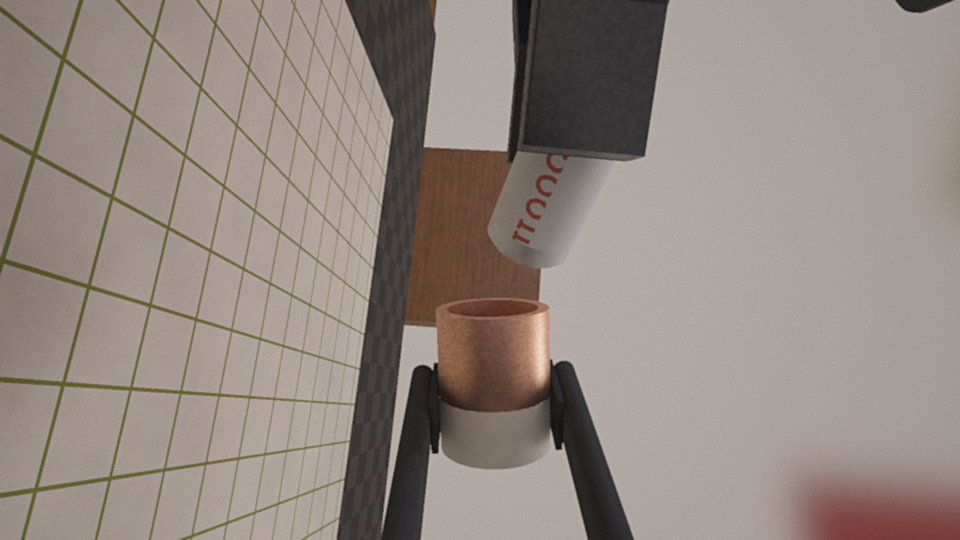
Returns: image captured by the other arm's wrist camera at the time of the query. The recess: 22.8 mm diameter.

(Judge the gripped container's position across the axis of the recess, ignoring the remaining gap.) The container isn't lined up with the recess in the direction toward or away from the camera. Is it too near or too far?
Too far
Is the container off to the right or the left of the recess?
It's off to the right.
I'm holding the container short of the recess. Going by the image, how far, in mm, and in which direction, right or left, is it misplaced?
8.2 mm, right
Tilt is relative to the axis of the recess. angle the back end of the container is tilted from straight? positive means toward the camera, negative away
+27°
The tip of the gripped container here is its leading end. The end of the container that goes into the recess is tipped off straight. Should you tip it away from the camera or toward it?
toward
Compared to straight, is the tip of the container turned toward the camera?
No
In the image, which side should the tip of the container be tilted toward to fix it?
Right
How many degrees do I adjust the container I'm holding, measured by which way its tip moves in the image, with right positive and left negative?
21°
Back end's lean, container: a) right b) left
a
